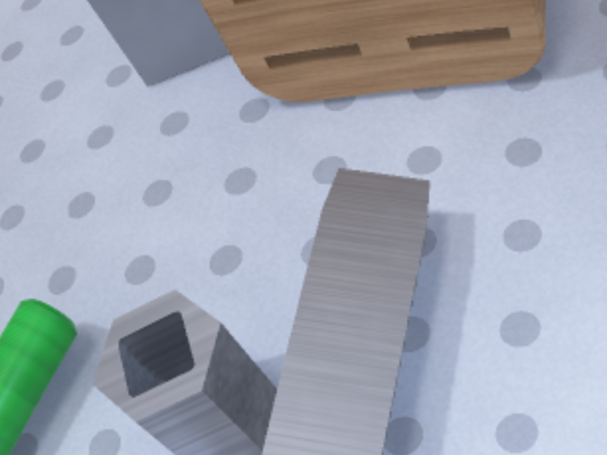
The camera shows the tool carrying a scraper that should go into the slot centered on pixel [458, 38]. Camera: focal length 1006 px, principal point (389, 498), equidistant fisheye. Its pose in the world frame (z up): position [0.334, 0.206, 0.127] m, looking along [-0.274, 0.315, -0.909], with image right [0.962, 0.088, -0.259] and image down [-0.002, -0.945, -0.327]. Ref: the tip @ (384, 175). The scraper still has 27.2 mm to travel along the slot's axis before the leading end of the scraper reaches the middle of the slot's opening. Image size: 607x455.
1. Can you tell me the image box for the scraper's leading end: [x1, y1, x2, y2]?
[338, 167, 430, 184]
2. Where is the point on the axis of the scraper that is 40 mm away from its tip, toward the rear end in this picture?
(329, 420)
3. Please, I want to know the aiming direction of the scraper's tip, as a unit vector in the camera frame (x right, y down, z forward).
[0.18, -0.94, 0.29]
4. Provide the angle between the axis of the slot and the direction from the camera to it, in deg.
45 degrees
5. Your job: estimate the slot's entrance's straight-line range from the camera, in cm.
16.7 cm
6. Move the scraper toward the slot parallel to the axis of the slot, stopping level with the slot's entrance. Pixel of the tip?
(399, 46)
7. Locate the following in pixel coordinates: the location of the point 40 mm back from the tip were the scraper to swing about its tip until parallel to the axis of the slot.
(356, 421)
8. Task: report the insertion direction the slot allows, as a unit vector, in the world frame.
[0.00, 1.00, 0.00]
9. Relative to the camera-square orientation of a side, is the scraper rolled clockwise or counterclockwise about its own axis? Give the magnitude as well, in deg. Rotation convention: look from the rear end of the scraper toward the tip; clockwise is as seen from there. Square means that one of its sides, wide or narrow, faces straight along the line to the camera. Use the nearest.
counterclockwise, 8 degrees
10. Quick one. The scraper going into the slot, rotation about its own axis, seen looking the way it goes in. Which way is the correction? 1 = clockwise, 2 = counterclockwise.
2
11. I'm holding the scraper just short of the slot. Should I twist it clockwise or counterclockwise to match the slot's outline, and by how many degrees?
Counterclockwise, 15 degrees.
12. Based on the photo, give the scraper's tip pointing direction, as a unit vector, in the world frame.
[0.09, 1.00, 0.00]
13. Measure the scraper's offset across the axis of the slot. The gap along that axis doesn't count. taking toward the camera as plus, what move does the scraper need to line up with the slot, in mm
+3 mm
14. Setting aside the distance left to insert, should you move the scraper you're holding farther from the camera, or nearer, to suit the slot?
Nearer
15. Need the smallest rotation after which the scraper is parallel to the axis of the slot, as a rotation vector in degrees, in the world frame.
[0, 0, 5]
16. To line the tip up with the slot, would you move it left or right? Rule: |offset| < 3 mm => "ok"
right
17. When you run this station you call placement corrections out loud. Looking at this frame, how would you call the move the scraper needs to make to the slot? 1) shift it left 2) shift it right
2
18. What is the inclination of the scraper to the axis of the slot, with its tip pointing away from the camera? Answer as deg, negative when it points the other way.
-1
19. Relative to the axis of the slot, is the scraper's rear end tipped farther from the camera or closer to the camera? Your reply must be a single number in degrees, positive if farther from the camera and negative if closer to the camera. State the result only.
+1
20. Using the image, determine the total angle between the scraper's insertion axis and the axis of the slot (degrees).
5 degrees
